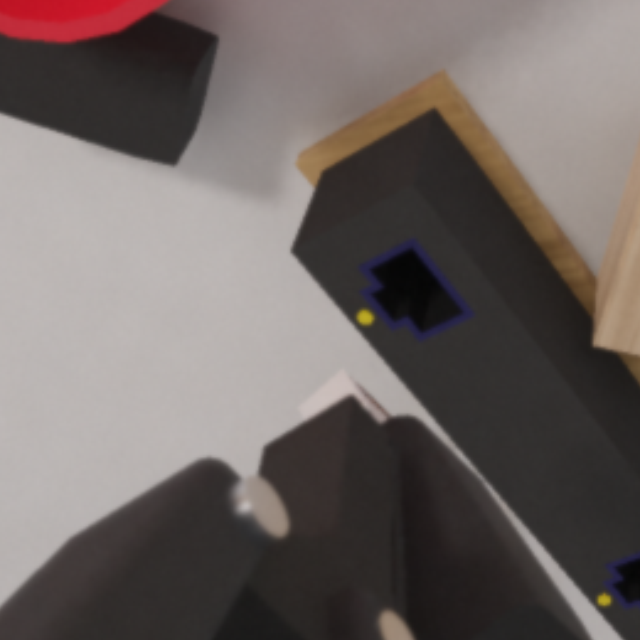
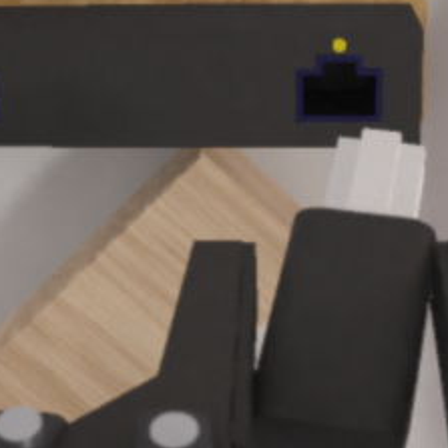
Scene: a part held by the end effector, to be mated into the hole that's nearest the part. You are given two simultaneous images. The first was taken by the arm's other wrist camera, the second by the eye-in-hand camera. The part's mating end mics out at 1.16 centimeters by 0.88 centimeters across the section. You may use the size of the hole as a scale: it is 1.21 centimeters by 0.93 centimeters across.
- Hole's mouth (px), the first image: (416, 291)
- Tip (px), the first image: (350, 415)
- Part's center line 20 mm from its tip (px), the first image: (415, 521)
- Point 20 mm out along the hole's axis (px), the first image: (392, 389)
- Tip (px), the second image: (382, 156)
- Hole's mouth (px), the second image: (339, 95)
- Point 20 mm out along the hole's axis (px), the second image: (343, 136)
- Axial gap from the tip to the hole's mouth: 29.5 mm
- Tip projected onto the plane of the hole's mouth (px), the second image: (368, 93)
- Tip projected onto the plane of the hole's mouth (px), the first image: (392, 265)

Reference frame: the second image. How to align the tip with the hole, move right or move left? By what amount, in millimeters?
4.8 mm left

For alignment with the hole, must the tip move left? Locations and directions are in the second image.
Yes

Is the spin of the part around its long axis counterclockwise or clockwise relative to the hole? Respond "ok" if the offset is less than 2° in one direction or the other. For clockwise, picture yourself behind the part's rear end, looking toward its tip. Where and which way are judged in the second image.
ok

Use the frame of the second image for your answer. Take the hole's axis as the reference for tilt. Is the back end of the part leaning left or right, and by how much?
Left, 16°

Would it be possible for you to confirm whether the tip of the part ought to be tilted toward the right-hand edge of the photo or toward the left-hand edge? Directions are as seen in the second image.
It ought to be tilted toward the left-hand edge.

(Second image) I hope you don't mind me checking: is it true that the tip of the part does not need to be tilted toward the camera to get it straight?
Yes

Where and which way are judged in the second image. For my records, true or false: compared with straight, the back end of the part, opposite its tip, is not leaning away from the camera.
False
